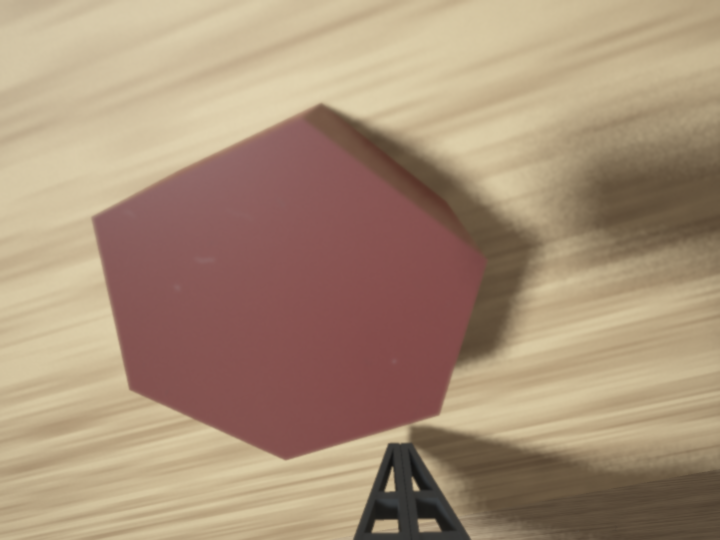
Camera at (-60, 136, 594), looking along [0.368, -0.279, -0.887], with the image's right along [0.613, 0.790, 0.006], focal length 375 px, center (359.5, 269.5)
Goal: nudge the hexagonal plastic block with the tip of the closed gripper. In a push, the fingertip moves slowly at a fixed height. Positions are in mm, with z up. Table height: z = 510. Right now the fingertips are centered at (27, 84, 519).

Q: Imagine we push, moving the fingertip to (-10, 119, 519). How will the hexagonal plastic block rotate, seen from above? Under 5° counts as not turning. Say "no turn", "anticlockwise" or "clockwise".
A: anticlockwise
